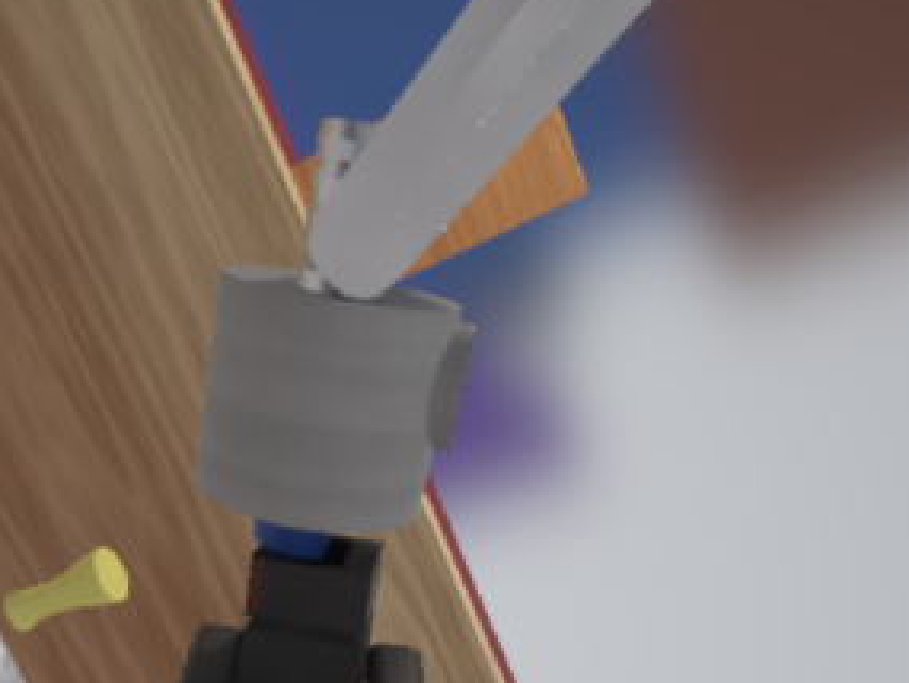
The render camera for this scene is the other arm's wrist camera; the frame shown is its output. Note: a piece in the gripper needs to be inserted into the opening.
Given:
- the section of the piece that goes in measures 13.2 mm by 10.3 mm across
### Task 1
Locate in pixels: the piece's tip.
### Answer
(299, 542)
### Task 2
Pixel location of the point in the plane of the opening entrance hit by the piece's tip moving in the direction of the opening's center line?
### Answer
(299, 544)
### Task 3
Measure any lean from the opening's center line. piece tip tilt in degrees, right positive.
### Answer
-3
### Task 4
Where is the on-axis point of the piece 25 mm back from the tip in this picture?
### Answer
(329, 358)
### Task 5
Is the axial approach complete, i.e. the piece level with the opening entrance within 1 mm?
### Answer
yes
